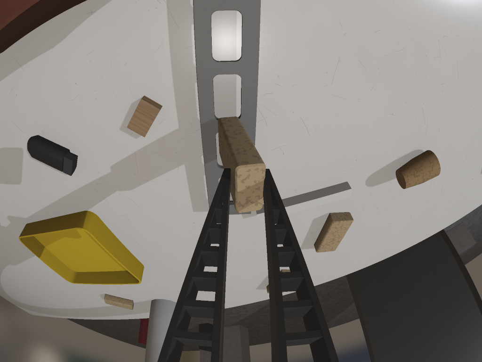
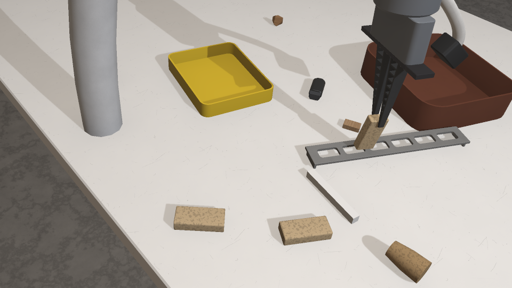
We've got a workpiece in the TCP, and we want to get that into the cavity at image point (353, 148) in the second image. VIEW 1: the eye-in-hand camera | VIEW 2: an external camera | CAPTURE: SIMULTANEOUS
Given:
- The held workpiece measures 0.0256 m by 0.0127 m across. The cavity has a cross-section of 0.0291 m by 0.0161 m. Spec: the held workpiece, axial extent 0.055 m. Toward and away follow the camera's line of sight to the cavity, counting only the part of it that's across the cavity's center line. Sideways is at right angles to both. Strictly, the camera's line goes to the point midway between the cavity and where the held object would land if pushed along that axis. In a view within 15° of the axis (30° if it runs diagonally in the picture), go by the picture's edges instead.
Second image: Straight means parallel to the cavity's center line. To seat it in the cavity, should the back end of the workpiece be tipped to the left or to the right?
left
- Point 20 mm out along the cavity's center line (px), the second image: (357, 137)
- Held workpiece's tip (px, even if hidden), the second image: (363, 145)
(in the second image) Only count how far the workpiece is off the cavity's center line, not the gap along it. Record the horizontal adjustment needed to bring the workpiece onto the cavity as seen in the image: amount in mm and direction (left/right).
10 mm left
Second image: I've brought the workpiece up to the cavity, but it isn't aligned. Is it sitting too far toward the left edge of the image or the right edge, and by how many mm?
The right edge, 10 mm
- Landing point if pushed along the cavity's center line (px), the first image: (228, 133)
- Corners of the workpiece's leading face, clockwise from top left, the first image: (218, 118), (237, 117), (237, 151), (220, 153)
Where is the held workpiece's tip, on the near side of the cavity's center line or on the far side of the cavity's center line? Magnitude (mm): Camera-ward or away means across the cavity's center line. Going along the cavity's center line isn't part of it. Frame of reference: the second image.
7 mm to the far side
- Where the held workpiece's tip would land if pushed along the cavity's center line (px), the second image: (362, 147)
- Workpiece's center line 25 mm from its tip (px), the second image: (369, 133)
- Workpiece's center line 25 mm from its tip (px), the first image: (236, 155)
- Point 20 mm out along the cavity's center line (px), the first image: (229, 169)
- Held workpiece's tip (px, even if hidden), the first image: (228, 135)
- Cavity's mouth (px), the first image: (228, 150)
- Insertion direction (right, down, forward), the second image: [-0.08, 0.74, 0.67]
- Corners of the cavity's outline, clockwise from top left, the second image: (341, 146), (361, 143), (366, 151), (346, 154)
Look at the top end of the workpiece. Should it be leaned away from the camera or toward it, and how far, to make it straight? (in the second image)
Away from the camera, 5 degrees
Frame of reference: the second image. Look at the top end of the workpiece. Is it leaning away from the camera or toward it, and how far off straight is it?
Toward the camera, 5 degrees
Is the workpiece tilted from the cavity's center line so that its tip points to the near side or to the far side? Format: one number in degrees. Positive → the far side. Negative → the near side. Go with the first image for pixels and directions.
+3
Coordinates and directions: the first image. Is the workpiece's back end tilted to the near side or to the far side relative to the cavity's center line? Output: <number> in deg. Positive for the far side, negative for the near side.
-3
